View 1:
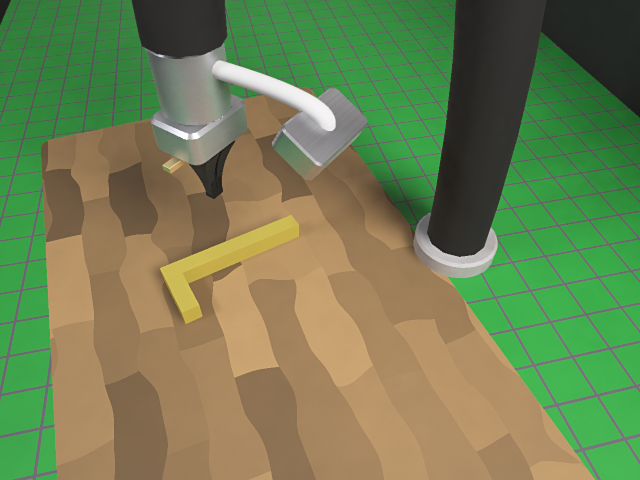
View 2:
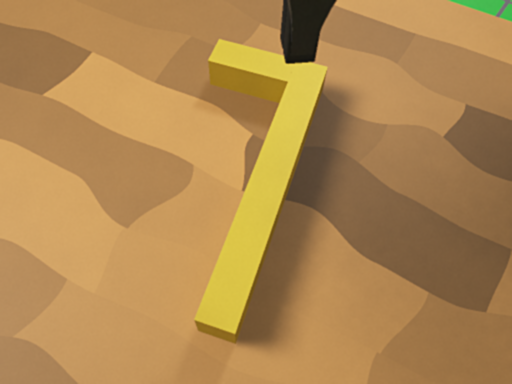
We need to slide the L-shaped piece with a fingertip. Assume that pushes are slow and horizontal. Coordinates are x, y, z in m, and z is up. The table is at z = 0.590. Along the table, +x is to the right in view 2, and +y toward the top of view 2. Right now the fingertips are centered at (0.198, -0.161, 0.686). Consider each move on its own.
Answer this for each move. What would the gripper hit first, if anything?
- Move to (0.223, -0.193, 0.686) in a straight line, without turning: Nothing
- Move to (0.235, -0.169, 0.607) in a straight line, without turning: Nothing
